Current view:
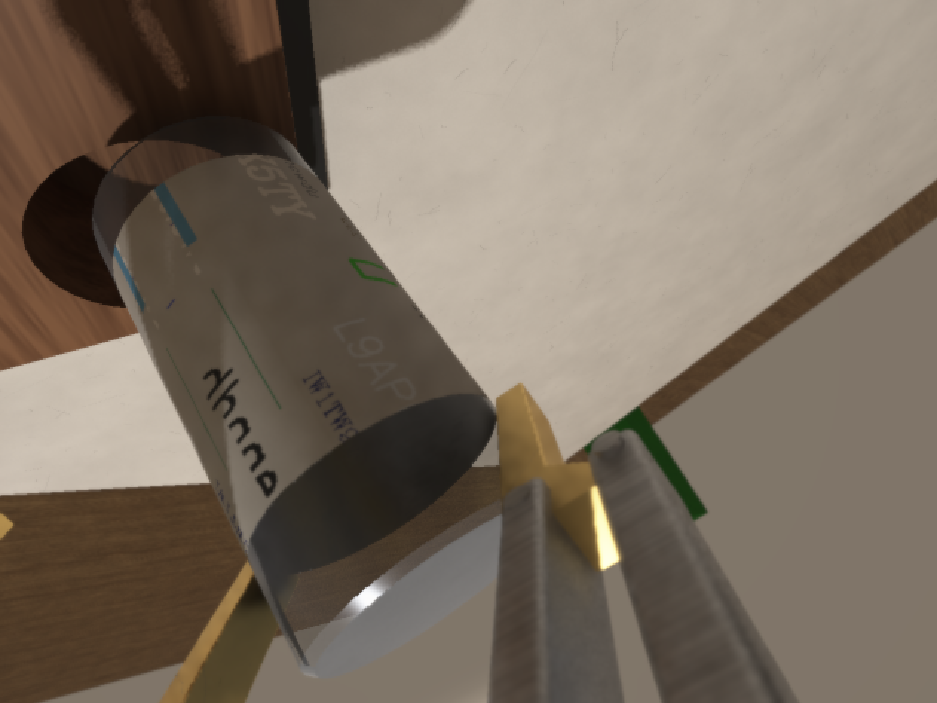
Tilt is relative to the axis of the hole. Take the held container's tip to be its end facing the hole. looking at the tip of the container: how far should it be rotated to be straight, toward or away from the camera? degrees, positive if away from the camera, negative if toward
-3°

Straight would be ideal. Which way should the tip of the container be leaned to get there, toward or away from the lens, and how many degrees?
Toward the lens, 3°

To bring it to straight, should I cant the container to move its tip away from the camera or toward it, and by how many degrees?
Tip toward the camera, 3°

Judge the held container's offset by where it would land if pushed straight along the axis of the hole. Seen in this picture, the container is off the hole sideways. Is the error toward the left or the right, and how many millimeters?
Toward the right, 16.4 mm

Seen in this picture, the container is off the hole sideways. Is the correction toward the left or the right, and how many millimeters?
Toward the left, 16.4 mm

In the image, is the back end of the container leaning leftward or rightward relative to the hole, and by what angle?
Rightward, 9°

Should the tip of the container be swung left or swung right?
It should be swung right.

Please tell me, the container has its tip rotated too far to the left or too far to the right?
Too far to the left.

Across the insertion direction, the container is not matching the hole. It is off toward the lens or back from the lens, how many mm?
Toward the lens, 15.9 mm.

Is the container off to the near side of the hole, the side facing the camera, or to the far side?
near
